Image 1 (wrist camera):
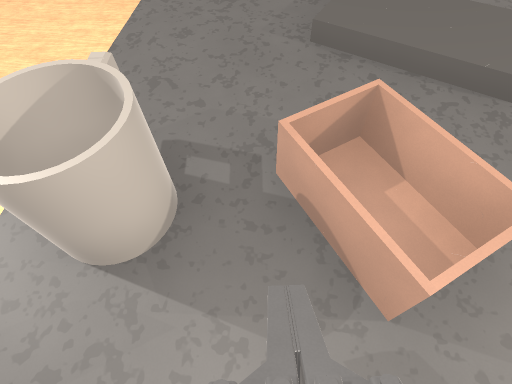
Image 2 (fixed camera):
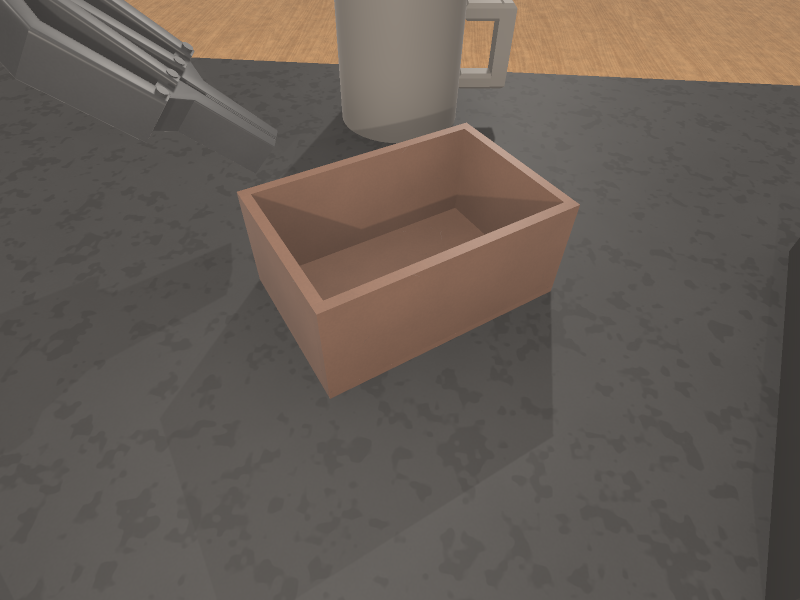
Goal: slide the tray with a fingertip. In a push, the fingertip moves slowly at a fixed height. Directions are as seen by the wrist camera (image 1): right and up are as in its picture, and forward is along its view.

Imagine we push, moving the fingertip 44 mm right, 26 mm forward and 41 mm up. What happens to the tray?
It slides along with almost no turn.

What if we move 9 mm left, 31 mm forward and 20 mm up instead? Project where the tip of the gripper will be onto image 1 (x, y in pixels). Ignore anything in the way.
[263, 240]
